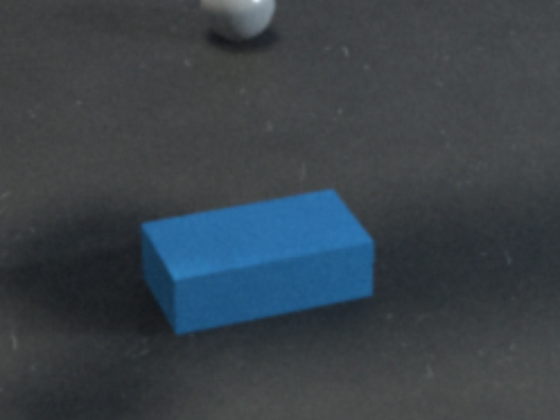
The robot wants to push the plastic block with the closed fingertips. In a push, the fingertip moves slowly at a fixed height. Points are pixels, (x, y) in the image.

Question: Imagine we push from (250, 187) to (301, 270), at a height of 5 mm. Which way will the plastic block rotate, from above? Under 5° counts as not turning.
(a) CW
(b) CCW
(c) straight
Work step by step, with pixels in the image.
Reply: In the image, it goes mostly down.
The center of mass is at (256, 259). Projected to the push's height, it's at (257, 274).
The push's line passes right of the center of mass.
Pushing down, right of the center of mass, turns it clockwise.
Answer: a
